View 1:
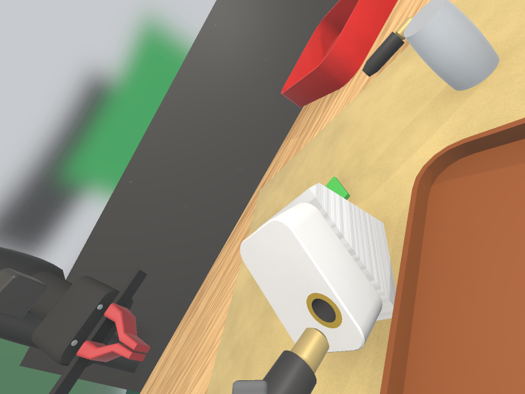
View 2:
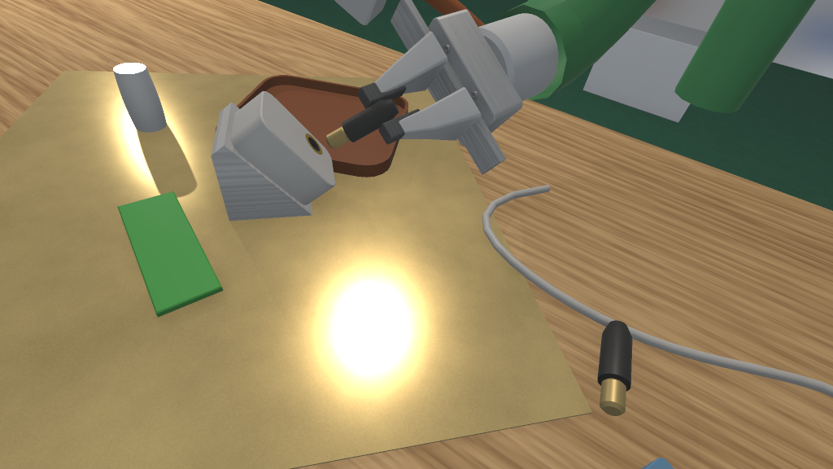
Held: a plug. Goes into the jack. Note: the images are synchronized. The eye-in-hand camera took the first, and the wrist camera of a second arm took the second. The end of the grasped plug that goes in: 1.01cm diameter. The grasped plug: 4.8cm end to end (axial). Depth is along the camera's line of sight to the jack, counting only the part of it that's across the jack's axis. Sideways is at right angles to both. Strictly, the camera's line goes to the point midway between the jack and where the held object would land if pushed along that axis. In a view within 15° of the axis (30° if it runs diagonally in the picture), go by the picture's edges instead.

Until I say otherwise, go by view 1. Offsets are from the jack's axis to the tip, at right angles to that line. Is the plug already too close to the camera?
No
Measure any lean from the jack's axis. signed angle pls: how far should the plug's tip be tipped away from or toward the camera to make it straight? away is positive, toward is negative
+5°
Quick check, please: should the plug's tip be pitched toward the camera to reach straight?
No
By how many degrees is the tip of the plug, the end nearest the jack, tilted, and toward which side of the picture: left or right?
2° to the left
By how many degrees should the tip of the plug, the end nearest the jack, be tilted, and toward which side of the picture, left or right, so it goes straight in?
2° to the right
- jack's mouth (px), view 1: [323, 310]
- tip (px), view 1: [318, 336]
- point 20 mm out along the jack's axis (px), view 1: [295, 347]
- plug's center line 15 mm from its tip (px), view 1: [296, 370]
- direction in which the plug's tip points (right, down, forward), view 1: [0.64, -0.38, 0.67]
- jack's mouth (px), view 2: [314, 144]
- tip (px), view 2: [329, 143]
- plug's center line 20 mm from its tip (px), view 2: [356, 127]
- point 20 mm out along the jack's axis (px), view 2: [339, 126]
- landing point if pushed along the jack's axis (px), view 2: [319, 150]
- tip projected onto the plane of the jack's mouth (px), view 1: [328, 321]
